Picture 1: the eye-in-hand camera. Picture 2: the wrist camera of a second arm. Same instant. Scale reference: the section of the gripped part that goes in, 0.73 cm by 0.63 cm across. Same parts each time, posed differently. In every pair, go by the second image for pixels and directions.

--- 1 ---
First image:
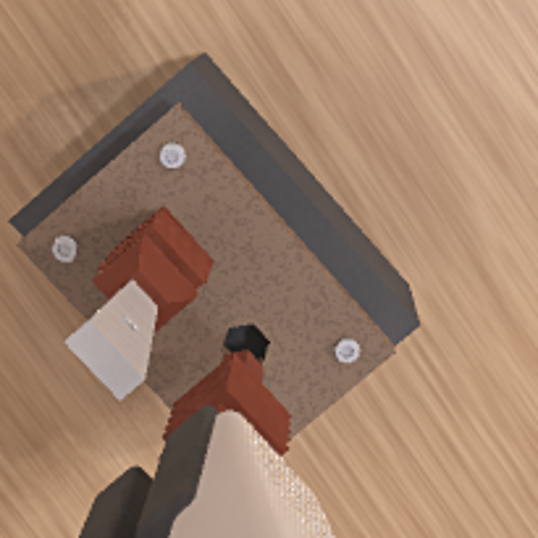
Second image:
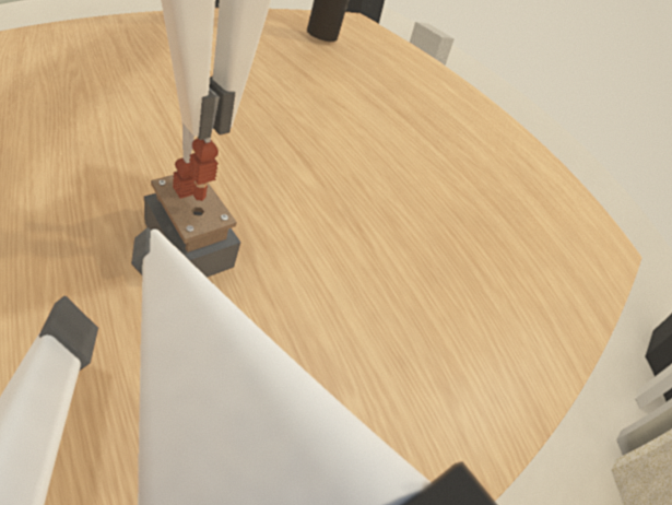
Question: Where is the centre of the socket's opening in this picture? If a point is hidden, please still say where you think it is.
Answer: [198, 211]
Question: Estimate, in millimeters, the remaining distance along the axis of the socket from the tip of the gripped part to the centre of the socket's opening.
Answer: 11.8 mm

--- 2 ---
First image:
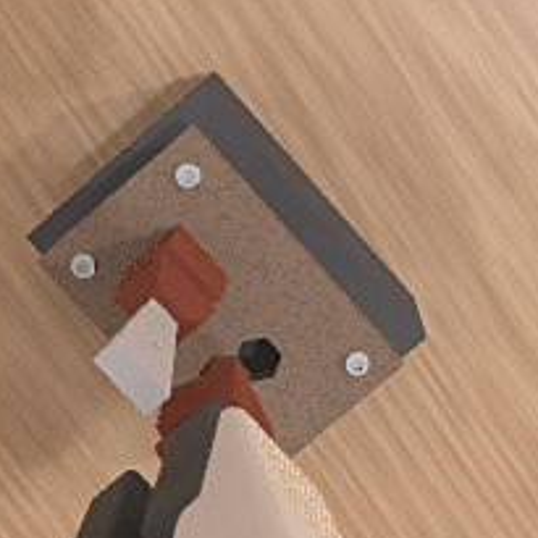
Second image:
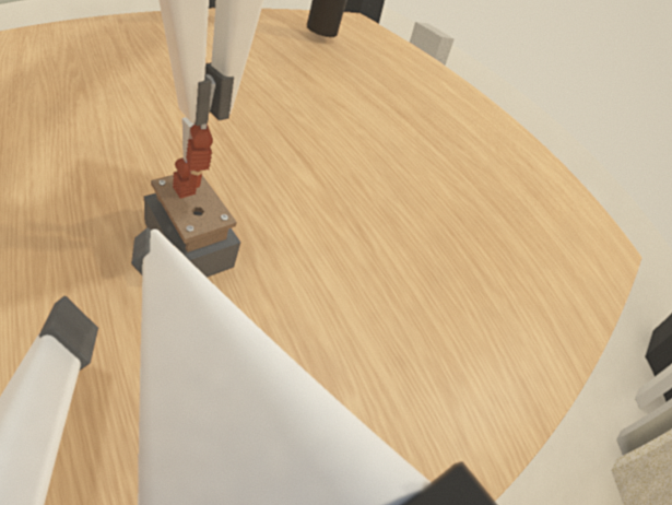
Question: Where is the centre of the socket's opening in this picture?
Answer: [198, 211]
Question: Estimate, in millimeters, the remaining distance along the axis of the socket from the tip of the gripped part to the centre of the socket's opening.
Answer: 16.9 mm

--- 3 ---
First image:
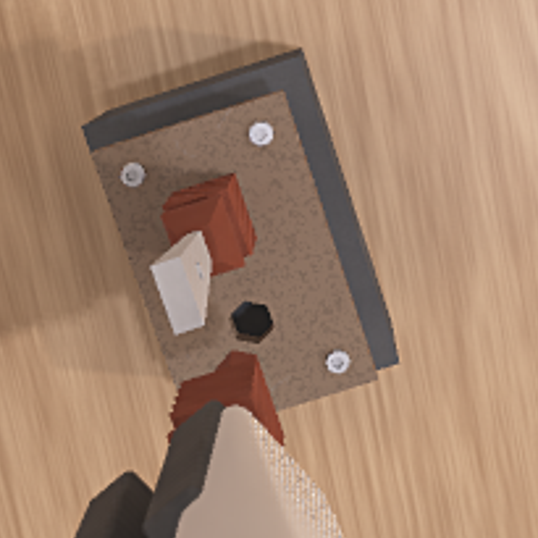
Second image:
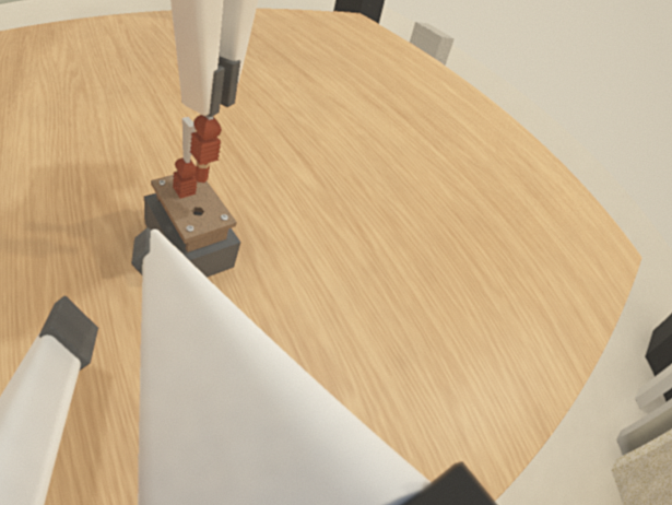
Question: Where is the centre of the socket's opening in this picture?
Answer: [198, 211]
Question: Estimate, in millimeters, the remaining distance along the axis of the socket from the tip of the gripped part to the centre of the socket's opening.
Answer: 25.4 mm

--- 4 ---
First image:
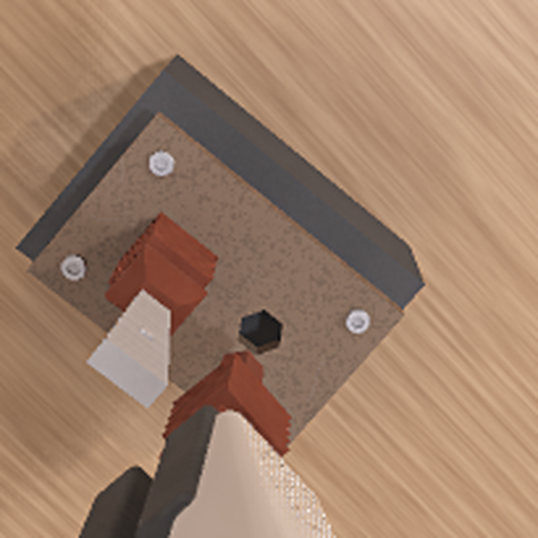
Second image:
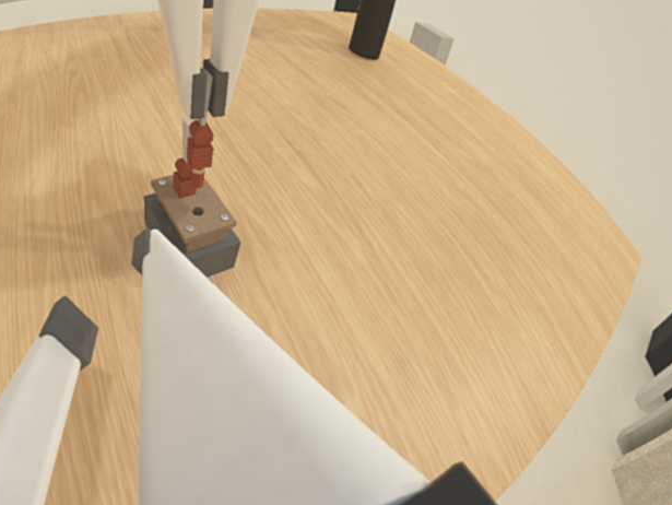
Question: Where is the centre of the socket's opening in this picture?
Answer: [198, 211]
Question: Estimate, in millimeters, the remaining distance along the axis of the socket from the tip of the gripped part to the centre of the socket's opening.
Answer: 19.5 mm
